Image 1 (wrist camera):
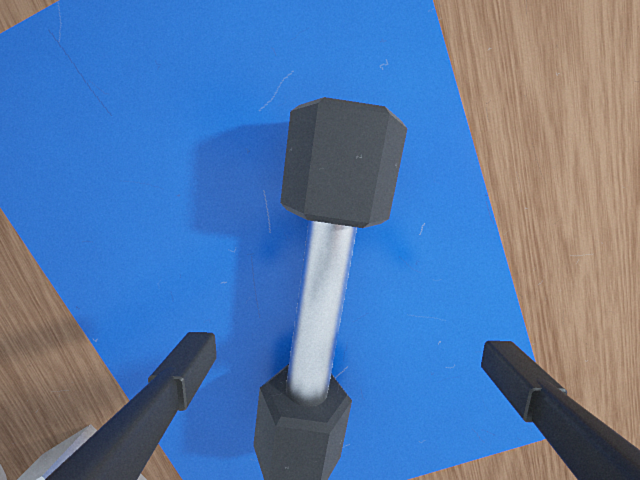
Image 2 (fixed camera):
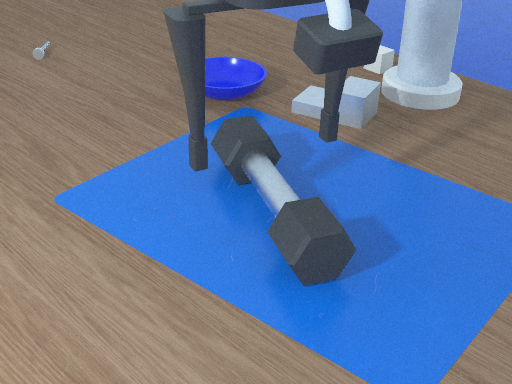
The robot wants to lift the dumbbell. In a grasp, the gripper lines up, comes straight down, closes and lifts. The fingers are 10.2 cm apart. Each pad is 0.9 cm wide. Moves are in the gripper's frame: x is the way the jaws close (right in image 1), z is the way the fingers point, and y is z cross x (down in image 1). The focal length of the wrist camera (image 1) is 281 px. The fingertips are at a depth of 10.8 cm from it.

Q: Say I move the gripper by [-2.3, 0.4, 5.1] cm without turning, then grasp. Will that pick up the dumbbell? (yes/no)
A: yes
